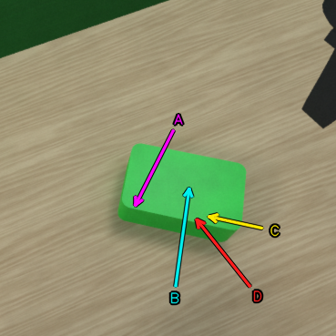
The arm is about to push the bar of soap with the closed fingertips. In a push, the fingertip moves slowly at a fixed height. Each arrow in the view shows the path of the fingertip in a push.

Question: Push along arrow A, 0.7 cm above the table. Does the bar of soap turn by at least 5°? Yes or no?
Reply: Yes
